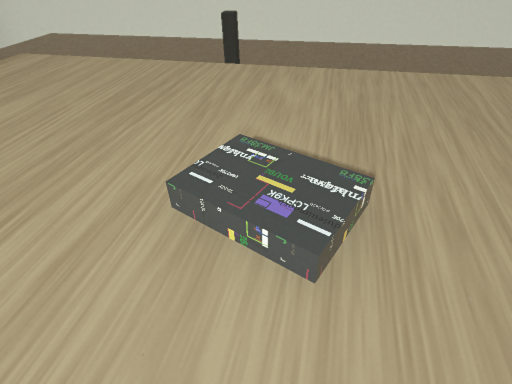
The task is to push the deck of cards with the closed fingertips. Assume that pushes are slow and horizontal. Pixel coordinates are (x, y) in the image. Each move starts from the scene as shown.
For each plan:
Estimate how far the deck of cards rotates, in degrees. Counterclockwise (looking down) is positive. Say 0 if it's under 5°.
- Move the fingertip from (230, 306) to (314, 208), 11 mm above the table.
36
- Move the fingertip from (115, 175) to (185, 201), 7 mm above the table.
9
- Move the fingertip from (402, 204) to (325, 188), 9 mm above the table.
9
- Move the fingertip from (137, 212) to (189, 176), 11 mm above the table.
-23
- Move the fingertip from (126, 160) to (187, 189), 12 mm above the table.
9
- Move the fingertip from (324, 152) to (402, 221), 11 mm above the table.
-23
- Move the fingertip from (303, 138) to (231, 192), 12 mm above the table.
35
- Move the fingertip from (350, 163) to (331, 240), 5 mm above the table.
-47
